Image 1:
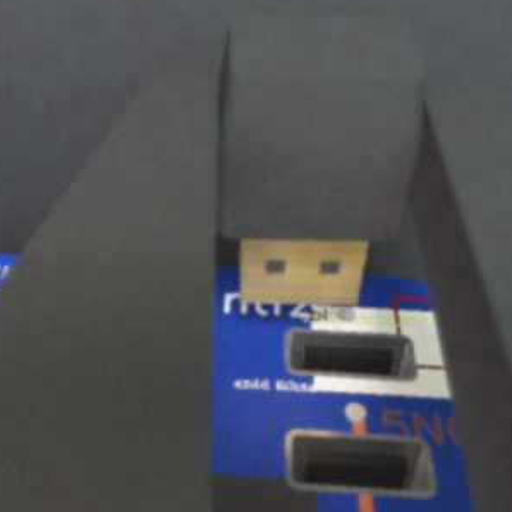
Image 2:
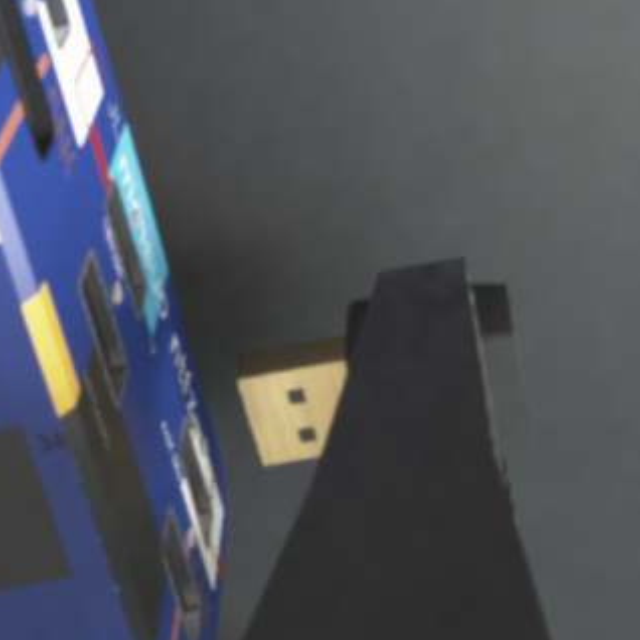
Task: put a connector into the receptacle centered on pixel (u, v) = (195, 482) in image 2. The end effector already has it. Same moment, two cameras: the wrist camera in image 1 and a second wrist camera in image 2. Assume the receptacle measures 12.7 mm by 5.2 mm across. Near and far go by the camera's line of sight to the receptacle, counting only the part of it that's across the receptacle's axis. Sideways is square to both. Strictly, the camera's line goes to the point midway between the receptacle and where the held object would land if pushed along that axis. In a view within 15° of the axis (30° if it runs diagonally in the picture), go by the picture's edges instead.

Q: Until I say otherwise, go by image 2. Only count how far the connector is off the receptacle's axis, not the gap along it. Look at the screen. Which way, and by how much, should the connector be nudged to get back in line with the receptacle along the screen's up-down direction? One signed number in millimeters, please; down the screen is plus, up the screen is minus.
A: +6.2 mm
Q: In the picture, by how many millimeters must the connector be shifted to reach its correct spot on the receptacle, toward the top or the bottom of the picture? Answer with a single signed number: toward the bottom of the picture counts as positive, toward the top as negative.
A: +6.2 mm
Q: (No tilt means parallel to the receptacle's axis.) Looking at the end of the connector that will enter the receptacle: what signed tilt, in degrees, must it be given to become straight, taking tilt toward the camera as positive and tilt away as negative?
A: 2°
